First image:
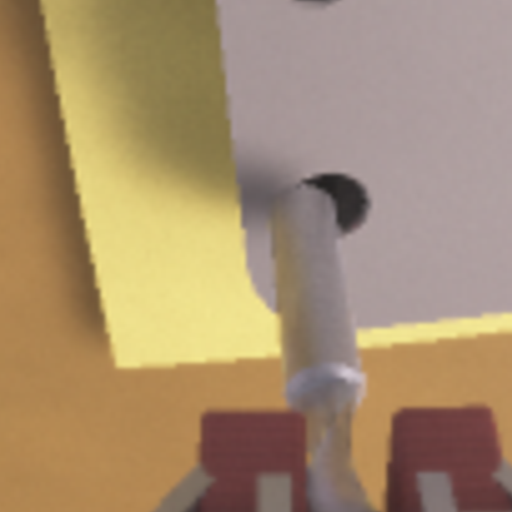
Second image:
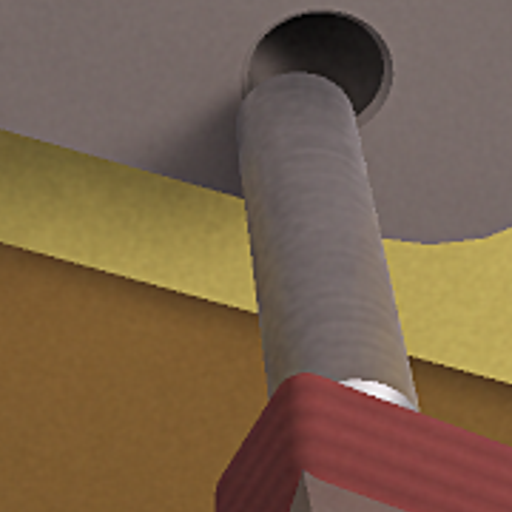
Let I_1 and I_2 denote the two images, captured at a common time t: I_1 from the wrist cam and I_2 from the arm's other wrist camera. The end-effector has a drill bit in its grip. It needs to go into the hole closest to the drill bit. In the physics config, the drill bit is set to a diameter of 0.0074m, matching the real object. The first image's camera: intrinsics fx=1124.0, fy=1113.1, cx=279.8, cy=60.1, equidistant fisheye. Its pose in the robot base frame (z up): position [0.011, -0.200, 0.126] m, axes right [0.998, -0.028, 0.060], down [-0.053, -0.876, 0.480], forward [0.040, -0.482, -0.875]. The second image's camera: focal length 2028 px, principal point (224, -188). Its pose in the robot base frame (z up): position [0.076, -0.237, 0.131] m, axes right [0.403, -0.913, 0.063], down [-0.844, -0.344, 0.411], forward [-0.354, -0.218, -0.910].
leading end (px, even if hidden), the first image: (300, 207)
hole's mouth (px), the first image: (328, 206)
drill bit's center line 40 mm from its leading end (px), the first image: (336, 483)
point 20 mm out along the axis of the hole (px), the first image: (348, 325)
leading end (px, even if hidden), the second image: (293, 117)
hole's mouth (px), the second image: (316, 76)
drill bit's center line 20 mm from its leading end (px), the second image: (329, 323)
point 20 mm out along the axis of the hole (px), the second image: (356, 277)
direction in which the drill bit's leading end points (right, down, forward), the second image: [-0.06, -0.41, 0.91]
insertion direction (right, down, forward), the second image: [-0.06, -0.41, 0.91]
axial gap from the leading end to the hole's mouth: 0.2 mm
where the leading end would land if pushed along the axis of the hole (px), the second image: (293, 116)
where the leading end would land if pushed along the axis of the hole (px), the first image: (300, 207)
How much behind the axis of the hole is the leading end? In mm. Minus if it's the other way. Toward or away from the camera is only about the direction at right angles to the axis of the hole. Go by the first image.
-0.5
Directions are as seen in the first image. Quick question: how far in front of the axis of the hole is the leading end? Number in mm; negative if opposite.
0.5
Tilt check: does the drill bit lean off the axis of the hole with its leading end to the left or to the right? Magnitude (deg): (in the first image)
0°
